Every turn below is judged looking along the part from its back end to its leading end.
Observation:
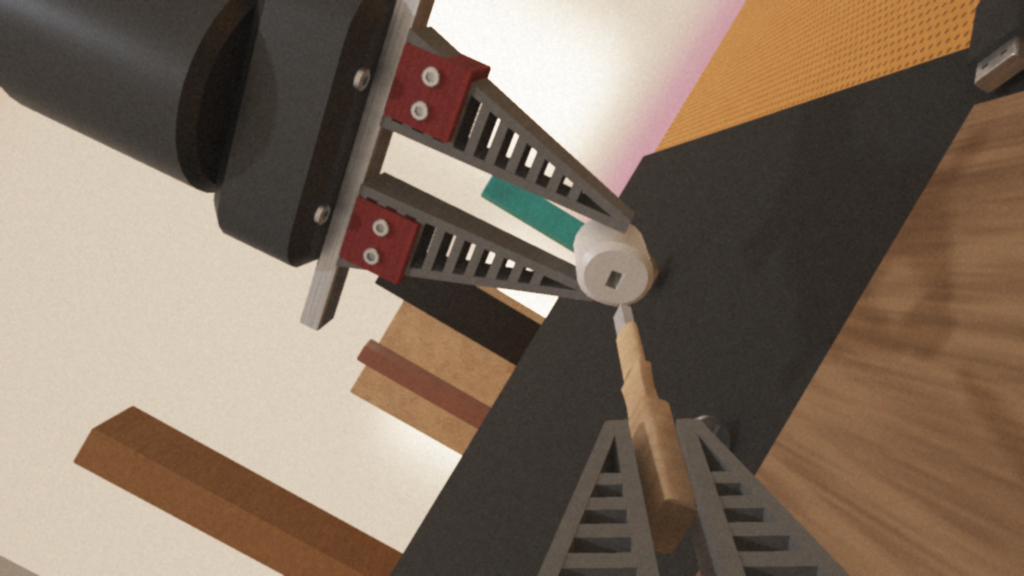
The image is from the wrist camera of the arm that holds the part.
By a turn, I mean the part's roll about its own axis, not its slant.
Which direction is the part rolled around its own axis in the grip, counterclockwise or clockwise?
Clockwise
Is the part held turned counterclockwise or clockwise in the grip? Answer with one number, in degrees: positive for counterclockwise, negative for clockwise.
-23
